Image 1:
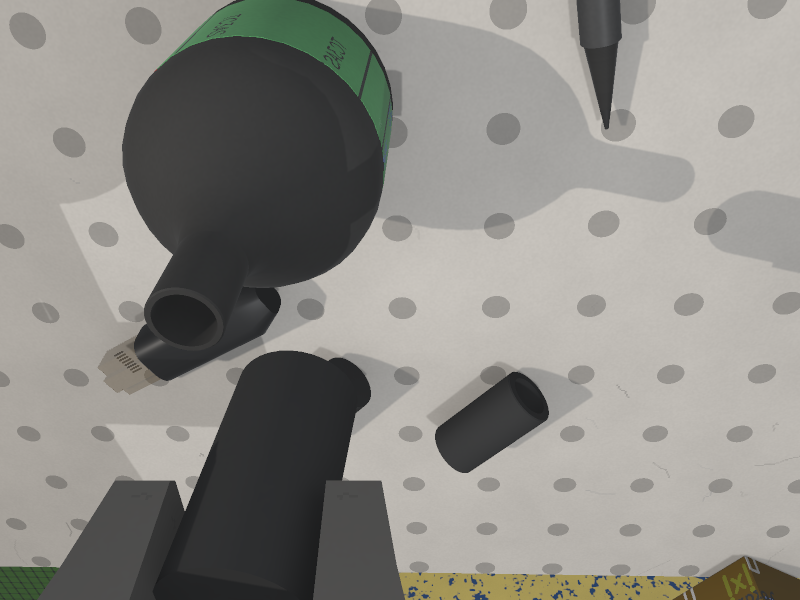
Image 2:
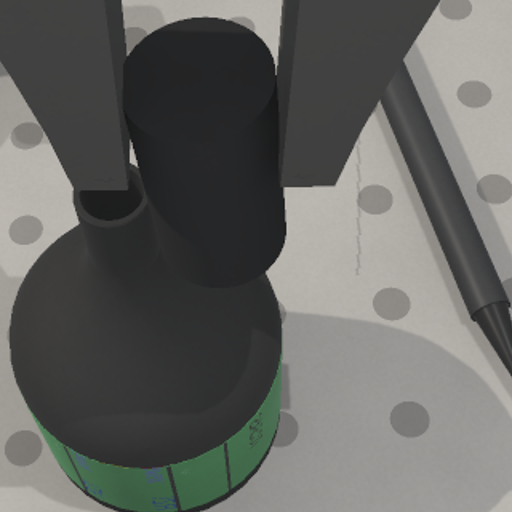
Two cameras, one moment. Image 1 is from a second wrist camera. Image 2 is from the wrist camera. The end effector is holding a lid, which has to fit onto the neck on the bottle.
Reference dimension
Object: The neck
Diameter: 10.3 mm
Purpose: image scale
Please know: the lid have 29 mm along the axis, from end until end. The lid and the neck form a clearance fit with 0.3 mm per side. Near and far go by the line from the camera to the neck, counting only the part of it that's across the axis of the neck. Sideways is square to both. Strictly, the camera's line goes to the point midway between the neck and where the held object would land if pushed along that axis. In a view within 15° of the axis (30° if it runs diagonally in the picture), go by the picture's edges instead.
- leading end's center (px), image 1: x=298, y=393
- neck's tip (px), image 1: x=184, y=321
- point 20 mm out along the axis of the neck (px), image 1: x=125, y=444
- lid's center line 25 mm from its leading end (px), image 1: x=244, y=572
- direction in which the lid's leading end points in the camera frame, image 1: [0.10, -0.60, 0.79]
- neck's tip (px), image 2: x=111, y=192
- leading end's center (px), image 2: x=222, y=233
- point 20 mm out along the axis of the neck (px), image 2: x=88, y=94
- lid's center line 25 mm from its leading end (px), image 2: x=200, y=105
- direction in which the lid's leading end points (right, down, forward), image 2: [0.14, 0.43, 0.89]
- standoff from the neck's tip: 3 mm
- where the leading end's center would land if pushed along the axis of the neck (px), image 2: x=223, y=247
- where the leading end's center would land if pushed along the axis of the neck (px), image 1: x=302, y=375
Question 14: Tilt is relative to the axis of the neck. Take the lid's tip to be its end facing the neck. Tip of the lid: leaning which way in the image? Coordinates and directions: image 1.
Right
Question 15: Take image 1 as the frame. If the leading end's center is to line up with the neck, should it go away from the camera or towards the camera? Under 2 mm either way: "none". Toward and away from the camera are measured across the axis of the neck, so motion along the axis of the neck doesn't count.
towards
